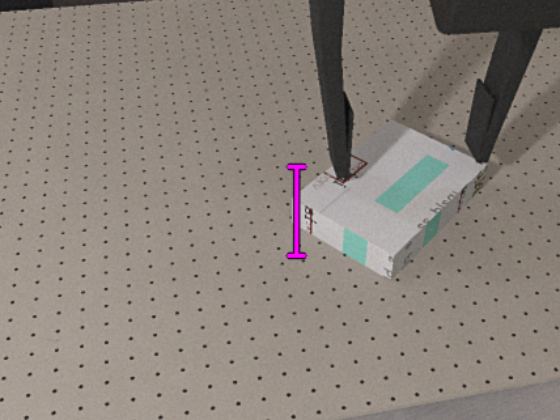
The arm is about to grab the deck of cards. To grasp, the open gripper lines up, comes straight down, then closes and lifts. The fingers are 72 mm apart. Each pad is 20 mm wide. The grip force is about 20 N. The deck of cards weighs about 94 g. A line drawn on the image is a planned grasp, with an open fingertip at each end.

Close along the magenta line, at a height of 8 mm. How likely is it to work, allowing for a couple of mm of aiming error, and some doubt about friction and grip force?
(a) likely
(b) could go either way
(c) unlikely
c
